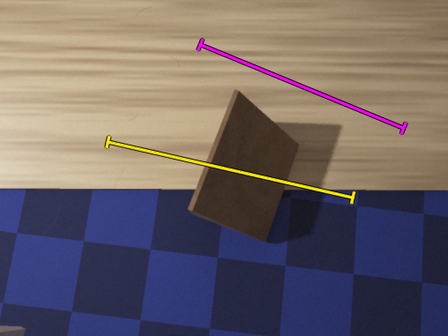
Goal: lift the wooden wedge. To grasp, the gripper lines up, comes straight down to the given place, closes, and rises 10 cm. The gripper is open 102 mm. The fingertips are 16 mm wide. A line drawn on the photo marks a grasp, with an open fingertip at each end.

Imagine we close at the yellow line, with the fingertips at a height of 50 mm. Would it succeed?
No
